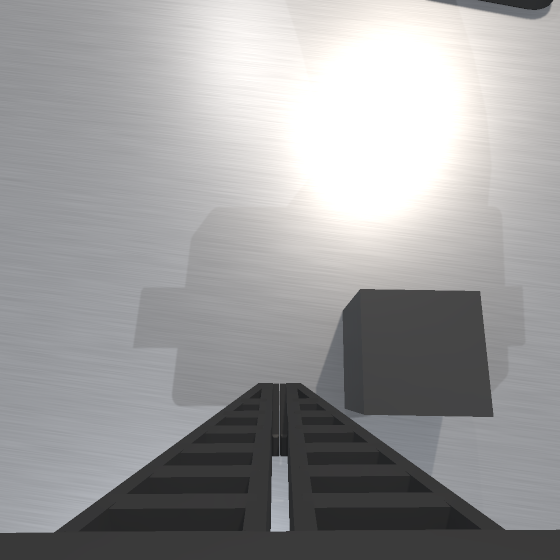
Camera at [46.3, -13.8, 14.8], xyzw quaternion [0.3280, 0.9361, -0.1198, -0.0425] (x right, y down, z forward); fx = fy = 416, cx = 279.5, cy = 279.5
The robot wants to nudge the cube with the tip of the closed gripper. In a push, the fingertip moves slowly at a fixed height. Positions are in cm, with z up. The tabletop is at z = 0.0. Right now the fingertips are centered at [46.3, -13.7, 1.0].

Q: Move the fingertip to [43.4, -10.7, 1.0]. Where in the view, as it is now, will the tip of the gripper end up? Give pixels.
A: [410, 408]

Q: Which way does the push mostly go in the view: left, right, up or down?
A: right

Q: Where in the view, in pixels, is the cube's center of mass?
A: [406, 355]

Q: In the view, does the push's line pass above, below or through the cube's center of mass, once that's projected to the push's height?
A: Below it

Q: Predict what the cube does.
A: It slides, and turns counterclockwise by about 55° (seen from above).

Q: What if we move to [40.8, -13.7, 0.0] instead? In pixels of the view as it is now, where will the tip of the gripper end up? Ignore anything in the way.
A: [398, 292]
